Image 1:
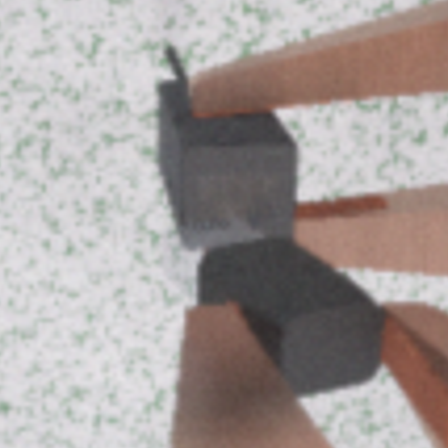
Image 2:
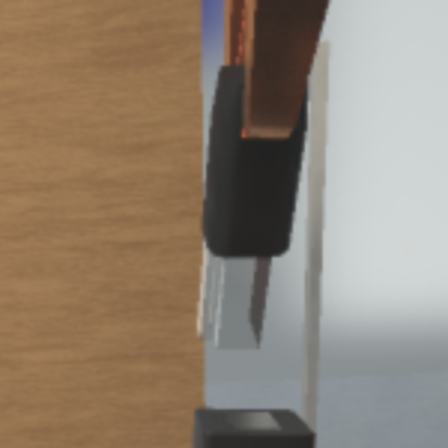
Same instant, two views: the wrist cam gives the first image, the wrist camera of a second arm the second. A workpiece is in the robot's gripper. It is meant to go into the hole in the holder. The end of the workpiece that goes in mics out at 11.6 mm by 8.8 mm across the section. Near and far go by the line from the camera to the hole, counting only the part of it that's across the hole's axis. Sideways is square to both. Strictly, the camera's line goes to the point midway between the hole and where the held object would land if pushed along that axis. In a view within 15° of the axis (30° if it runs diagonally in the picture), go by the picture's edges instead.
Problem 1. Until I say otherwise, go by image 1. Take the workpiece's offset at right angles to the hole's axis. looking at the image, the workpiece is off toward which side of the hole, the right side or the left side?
the left side
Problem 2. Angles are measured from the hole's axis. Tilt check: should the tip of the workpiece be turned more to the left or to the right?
right
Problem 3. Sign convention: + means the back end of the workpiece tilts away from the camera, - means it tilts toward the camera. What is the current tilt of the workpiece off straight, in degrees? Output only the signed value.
+8
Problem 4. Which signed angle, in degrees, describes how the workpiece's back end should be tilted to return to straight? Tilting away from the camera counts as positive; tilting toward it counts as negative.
-8°
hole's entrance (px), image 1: (239, 197)
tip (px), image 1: (197, 244)
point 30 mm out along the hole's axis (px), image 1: (273, 268)
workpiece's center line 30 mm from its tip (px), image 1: (301, 325)
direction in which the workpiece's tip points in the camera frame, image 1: [-0.27, -0.40, 0.88]
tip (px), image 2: (233, 334)
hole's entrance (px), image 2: (252, 419)
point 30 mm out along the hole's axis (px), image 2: (270, 217)
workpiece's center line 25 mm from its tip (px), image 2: (251, 172)
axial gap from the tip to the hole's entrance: 12.2 mm
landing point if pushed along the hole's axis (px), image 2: (227, 409)
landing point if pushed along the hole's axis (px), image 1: (188, 217)
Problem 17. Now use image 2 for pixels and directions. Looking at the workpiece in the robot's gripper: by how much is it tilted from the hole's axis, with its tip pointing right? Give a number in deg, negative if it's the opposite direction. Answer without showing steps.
-2
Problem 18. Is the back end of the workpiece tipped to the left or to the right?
right
